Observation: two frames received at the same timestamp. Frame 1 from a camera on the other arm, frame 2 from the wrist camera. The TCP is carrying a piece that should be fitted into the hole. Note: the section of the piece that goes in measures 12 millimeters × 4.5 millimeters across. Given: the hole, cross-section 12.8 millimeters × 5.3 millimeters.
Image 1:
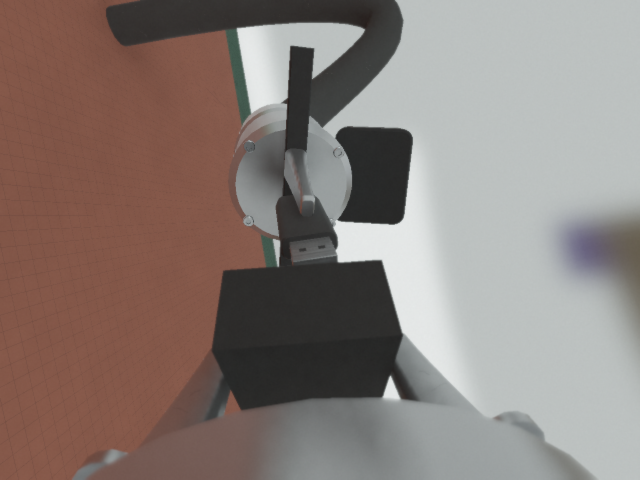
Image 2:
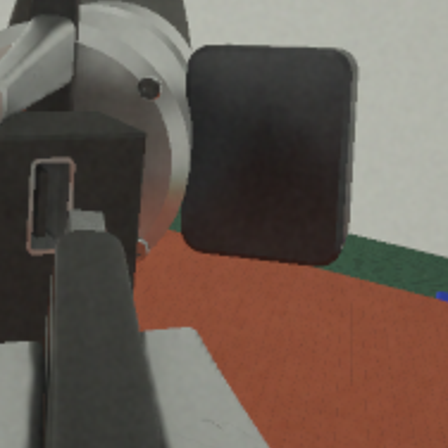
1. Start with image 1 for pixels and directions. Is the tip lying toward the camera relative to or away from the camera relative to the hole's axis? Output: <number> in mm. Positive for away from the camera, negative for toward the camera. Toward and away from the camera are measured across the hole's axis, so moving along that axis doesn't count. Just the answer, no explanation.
0
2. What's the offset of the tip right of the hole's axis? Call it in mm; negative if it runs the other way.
-3
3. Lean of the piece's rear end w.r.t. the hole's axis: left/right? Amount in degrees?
6 deg left
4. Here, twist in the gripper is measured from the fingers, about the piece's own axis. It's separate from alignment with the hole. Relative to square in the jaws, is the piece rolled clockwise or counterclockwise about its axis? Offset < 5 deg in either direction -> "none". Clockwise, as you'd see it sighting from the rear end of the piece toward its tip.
clockwise
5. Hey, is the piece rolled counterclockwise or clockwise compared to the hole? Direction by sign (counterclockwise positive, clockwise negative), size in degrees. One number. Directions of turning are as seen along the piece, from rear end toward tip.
-2
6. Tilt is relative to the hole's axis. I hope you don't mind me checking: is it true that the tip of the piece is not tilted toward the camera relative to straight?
No
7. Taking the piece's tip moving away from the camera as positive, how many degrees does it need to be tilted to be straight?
20°
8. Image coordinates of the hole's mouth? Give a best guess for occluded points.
(332, 300)
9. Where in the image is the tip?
(316, 265)
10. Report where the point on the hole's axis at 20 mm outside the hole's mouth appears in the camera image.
(324, 241)
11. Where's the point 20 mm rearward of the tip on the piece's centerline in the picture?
(306, 235)
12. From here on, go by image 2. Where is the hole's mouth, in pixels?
(50, 206)
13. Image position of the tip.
(80, 253)
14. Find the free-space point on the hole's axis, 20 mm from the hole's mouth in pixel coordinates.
(109, 253)
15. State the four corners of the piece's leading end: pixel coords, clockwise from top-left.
(68, 208), (103, 211), (92, 296), (58, 293)
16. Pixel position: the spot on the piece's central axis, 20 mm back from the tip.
(86, 332)
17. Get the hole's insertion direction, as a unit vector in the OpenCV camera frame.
[-0.42, -0.19, 0.88]
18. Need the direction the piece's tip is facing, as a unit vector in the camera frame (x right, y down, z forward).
[-0.08, -0.26, 0.96]
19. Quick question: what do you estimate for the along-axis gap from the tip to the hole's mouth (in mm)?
11
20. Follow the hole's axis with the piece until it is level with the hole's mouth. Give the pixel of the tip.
(50, 226)
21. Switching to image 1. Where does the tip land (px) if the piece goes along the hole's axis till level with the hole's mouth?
(319, 301)
